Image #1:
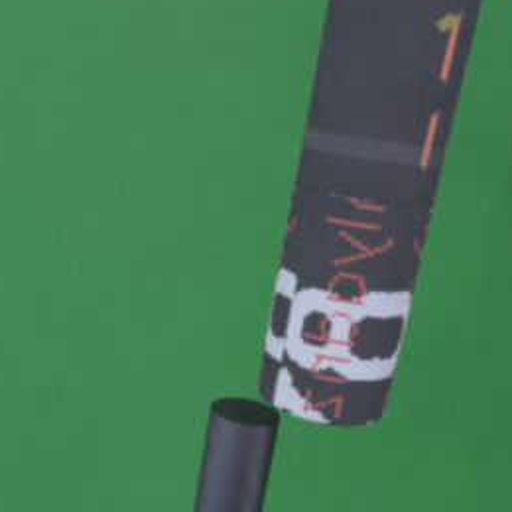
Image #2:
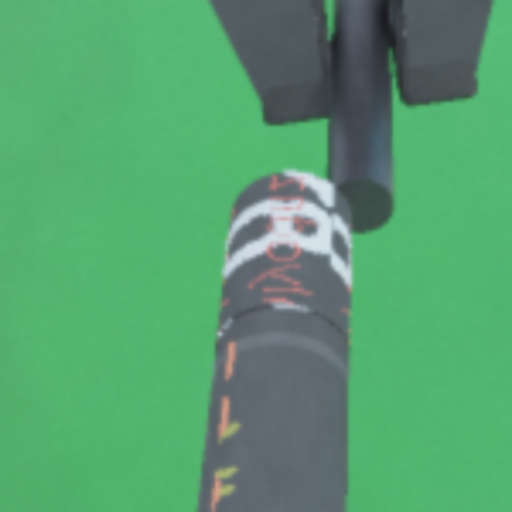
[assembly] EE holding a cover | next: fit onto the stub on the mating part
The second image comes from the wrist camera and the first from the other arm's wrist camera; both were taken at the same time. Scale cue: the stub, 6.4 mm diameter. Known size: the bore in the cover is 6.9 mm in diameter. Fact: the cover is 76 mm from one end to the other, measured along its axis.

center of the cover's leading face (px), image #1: (319, 400)
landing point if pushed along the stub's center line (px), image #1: (314, 427)
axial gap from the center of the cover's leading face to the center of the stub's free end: 3 mm
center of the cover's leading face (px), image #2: (291, 218)
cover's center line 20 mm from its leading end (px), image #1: (367, 172)
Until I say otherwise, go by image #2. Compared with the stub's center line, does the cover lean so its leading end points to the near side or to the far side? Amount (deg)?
0°
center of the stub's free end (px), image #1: (245, 411)
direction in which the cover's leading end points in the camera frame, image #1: [-0.12, 0.94, 0.33]
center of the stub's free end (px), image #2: (359, 206)
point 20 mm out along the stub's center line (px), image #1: (284, 192)
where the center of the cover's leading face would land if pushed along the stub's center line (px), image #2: (292, 201)
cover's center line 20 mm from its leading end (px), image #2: (281, 367)
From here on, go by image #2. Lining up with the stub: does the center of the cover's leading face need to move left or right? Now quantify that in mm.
right, 6 mm
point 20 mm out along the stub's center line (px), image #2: (358, 351)
